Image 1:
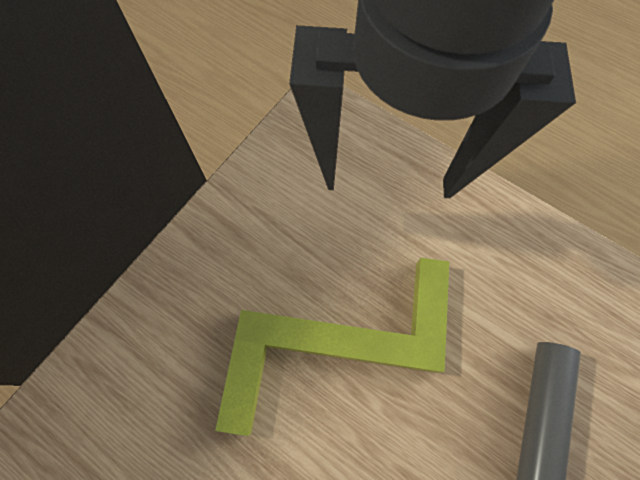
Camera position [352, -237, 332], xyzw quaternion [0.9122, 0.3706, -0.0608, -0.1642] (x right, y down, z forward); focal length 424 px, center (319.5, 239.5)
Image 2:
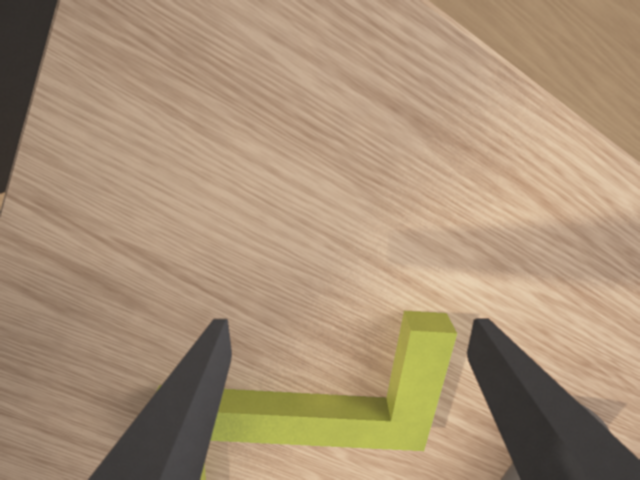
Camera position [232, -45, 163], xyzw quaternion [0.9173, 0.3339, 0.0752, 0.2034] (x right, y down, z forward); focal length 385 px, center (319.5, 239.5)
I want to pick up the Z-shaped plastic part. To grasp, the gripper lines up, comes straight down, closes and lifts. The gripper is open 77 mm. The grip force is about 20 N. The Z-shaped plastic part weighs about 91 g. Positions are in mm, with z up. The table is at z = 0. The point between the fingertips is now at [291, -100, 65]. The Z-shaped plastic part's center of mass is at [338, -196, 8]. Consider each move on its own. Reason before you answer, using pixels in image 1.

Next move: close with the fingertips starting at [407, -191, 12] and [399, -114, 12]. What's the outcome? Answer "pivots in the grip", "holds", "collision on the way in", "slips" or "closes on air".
Open fingertips: [416, 404] and [473, 319]
Their height above the table: 12 mm
Way in: clear.
The fingers overlap it by 5 mm from their tips.
They meet a corner or a slope.
That's too steep for friction to hold.
Answer: slips

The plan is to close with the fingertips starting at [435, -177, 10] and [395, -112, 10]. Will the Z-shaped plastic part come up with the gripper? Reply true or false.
Open fingertips: [459, 419] and [469, 312]
Their height above the table: 10 mm
Way in: clear.
Between the pads: nothing. They close 7 mm to the side of it.
Answer: false

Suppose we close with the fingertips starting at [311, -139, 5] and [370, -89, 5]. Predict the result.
Open fingertips: [364, 265] and [460, 272]
Their height above the table: 5 mm
Way in: clear.
The fingers overlap it by 12 mm from their tips.
Width at the pads: 21 mm
Once gripped, the pads press on it head-on.
Weight: about 91 g
Center of mass: [339, 341], 93 mm horizontally from the middle of where it's gripped
The pads can hold that.
Answer: It's held firmly, and lifts cleanly.
